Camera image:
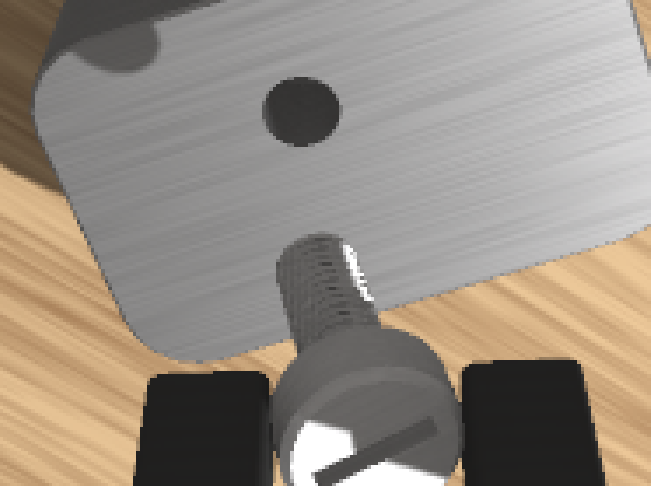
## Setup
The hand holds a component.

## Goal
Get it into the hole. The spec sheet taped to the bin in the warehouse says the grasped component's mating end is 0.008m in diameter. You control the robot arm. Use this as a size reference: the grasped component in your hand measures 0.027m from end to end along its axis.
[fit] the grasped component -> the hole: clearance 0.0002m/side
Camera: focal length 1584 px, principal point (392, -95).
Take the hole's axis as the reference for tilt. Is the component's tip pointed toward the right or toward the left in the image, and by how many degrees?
Toward the left, 11°
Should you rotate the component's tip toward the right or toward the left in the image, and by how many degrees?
Toward the right, 11°
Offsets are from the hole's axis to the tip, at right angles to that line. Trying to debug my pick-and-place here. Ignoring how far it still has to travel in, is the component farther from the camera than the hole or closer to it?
Farther
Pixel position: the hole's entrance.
(301, 112)
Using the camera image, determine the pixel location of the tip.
(316, 267)
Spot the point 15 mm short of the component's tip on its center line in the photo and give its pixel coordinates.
(347, 364)
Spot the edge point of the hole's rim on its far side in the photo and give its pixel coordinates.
(301, 146)
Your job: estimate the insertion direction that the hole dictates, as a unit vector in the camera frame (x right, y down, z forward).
[-0.04, -0.36, 0.93]
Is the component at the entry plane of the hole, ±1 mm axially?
no
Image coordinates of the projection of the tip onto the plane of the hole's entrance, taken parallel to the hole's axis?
(317, 147)
